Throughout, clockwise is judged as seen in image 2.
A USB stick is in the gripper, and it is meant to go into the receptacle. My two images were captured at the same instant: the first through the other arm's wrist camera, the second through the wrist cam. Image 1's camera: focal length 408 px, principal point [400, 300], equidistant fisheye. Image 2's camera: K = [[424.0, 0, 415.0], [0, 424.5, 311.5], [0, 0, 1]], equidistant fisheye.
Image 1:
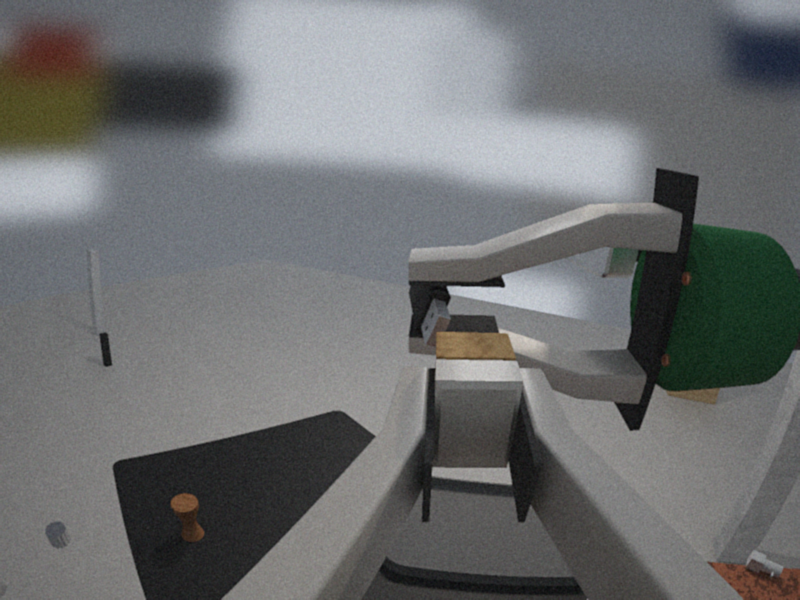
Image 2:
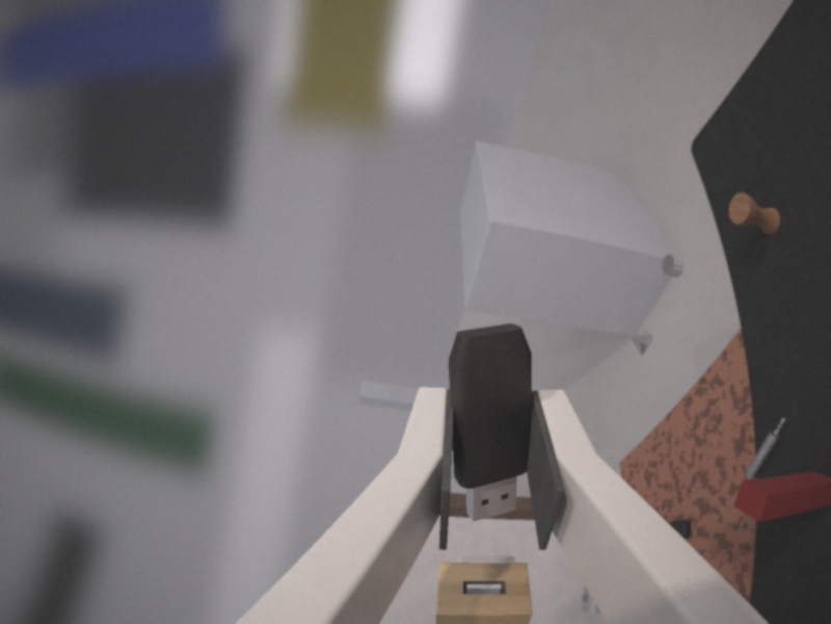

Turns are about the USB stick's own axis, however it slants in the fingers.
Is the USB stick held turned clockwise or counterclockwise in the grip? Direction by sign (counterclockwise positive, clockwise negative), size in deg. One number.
+20
